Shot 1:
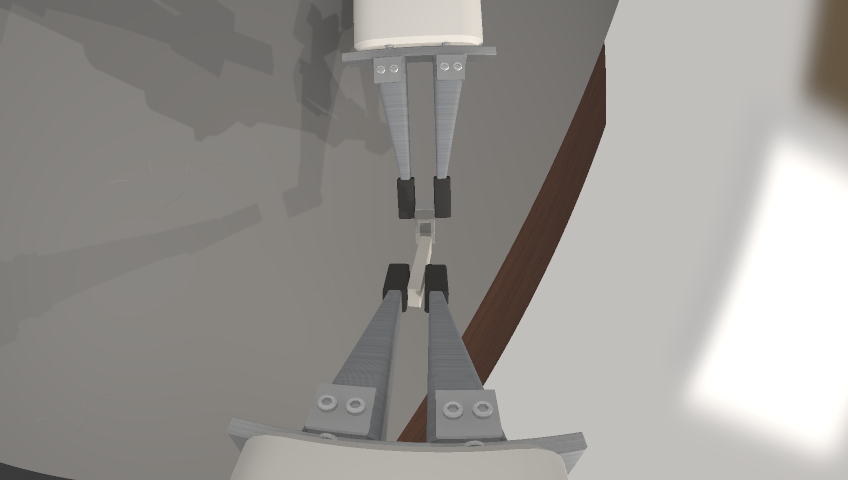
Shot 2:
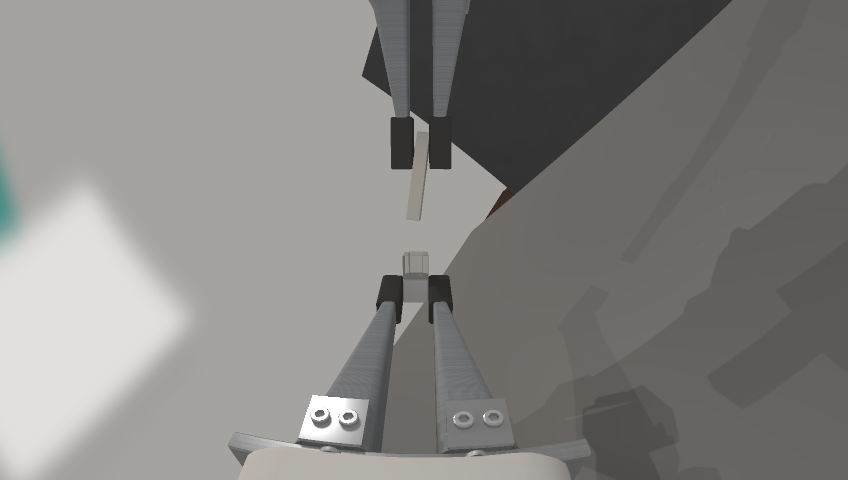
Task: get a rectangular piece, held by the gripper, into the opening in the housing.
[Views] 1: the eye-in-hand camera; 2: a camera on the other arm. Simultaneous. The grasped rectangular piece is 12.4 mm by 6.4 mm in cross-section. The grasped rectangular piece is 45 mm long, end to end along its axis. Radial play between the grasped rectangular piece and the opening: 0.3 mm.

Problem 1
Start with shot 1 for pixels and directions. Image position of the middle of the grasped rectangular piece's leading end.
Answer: x=426, y=244
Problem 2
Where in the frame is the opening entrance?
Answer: x=424, y=231
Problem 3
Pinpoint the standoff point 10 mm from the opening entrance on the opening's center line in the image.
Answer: x=424, y=240
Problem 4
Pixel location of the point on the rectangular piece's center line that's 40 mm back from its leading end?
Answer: x=415, y=291
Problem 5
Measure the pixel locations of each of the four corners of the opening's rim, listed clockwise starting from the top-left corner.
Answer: x=418, y=223, x=430, y=223, x=430, y=240, x=419, y=240
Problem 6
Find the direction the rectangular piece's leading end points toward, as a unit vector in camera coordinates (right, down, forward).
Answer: [0.14, -0.57, 0.81]
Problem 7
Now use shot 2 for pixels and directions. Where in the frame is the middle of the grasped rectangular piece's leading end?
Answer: x=413, y=220
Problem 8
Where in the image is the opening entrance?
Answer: x=415, y=253
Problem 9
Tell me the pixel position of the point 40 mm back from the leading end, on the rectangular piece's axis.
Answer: x=422, y=143
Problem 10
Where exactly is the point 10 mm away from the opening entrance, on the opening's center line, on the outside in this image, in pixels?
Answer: x=415, y=234
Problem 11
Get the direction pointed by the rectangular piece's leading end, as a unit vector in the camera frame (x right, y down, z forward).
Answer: [-0.12, 0.99, 0.08]
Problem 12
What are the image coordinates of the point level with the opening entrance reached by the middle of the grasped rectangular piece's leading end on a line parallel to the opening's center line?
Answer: x=413, y=254
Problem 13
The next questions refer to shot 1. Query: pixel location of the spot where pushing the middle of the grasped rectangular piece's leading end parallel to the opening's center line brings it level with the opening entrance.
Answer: x=426, y=228
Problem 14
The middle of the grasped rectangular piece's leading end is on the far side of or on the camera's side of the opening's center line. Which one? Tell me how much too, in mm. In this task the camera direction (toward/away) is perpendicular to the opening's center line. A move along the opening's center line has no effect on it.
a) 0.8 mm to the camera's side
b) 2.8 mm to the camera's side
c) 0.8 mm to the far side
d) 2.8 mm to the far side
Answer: b
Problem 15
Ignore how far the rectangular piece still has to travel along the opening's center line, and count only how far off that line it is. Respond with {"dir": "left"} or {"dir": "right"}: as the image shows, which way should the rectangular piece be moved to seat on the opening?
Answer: {"dir": "left"}
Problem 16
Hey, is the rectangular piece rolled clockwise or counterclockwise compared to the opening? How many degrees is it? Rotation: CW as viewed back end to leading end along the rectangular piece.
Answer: Clockwise, 3°
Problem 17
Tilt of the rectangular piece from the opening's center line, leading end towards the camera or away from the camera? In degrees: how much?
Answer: 0°
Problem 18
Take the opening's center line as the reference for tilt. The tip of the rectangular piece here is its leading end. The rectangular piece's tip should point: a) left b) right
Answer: a
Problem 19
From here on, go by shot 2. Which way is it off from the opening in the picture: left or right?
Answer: Left
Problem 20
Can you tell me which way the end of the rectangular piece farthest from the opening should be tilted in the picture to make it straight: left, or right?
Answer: Left
